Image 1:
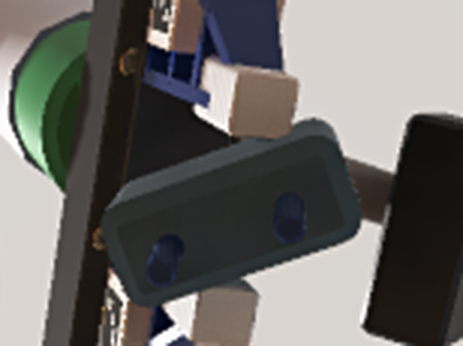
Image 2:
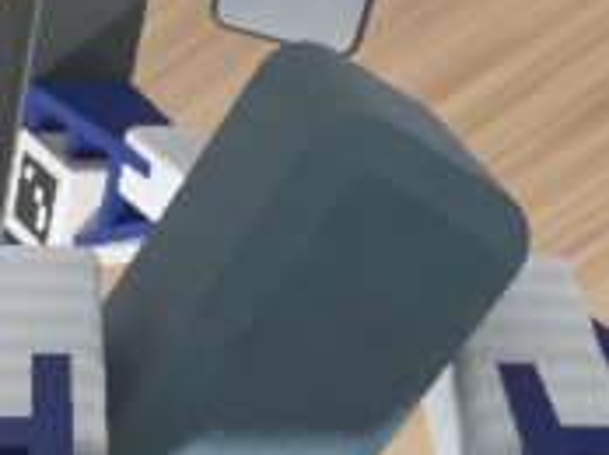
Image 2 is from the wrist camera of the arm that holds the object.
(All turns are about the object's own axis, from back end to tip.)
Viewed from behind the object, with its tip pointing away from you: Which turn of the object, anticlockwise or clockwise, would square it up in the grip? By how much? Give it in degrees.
29.7° anticlockwise
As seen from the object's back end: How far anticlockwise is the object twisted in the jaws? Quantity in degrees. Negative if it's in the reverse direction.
-29.7
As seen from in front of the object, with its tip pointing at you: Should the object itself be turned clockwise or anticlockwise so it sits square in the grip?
clockwise
